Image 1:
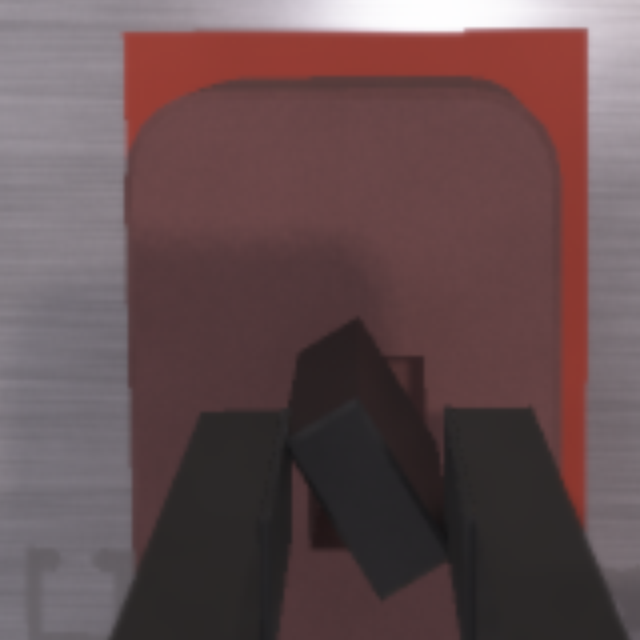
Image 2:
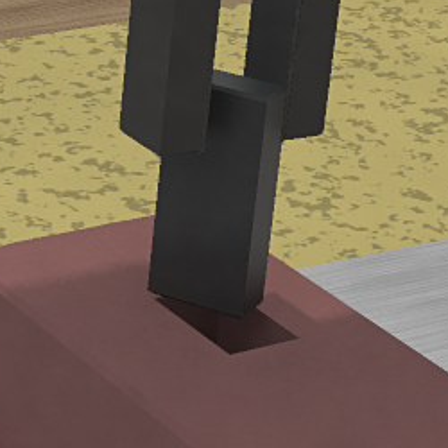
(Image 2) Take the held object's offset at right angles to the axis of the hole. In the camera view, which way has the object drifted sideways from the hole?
To the left

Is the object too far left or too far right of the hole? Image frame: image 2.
left

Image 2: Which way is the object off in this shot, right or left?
It's off to the left.

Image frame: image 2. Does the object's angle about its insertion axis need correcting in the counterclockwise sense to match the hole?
No.

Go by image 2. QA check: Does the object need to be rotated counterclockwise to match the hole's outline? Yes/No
No

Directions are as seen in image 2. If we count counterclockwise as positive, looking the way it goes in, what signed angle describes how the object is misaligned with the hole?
31°

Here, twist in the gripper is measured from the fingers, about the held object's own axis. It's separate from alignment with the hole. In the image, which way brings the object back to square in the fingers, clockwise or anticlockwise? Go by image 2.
clockwise

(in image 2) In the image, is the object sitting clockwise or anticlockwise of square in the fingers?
anticlockwise

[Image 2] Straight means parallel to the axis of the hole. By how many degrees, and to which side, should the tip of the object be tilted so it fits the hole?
2° to the right

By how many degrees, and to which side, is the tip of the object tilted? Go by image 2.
2° to the left

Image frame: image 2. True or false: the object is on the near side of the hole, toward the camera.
False

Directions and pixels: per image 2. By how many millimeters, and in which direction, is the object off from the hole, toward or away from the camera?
5.0 mm away from the camera

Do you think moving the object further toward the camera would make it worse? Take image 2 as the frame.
No
